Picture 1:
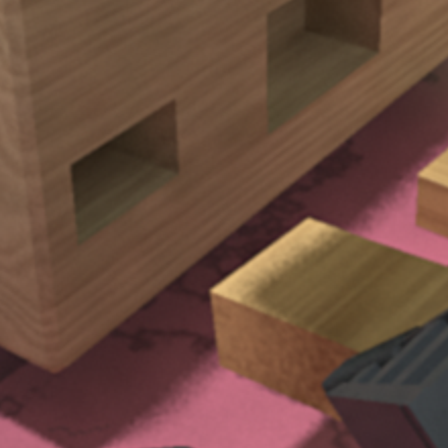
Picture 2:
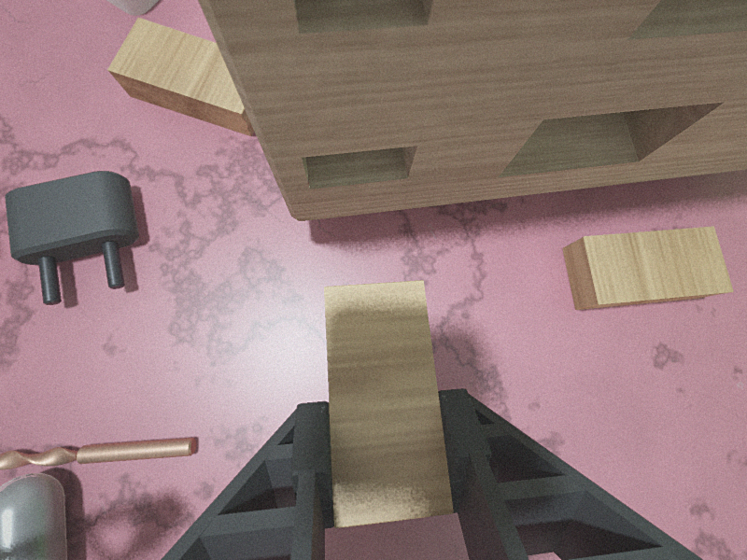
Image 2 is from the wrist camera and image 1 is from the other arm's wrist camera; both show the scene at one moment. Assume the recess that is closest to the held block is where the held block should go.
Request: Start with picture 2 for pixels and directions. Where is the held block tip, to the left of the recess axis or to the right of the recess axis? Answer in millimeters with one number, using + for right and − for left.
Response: -1.3
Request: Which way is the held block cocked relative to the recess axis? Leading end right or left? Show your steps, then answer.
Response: Leading end at (372, 290)
30 mm back along its center line: (383, 419)
If it were straight, that would be at (391, 417)
The difference has a component of 8.1 px left
At about 4.4 px/mm, that's 8.1 / 4.4 = 1.8 mm
Its rear end leans asin(1.8 / 30) = 3° that way, so its leading end points right
=> right
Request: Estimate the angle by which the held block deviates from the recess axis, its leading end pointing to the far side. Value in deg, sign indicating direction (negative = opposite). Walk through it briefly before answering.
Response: Leading end at (372, 290)
30 mm back along its center line: (383, 419)
If it were straight, that would be at (391, 417)
The difference has a component of 2.3 px to the near side
At about 0.73 px/mm, that's 2.3 / 0.73 = 3.2 mm
Its rear end leans asin(3.2 / 30) = 6° that way, so its leading end points to the far side
=> 6
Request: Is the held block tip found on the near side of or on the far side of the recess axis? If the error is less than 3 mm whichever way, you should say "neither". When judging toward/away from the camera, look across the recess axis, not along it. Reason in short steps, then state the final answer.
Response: Picture 2: leading end at (372, 290), recess at (359, 169)
Picture 1: leading end at (264, 289), recess at (128, 169)
Let g be the gap along the axis, d the offset away from picture 2's camera, and s the offset to the right in picture 2
s ≈ -1.3 mm
In picture 2 it looks 29.1 mm out along the axis: 0.88 g + 0.47 d = 29.1
In picture 1 it looks 9.3 mm across the axis (down is positive): 0.7 d - 0.72 s = 9.3
Solving: g = 26.7 mm, d = 11.9 mm
=> far side
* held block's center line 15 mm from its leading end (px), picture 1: (343, 320)
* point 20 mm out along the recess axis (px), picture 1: (229, 209)
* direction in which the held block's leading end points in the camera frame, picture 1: [-0.80, -0.19, 0.57]
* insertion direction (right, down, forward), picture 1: [-0.84, -0.26, 0.47]
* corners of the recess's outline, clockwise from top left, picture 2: (301, 157), (417, 145), (407, 178), (309, 189)
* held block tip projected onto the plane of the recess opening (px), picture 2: (357, 192)
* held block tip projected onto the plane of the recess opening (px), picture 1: (131, 232)
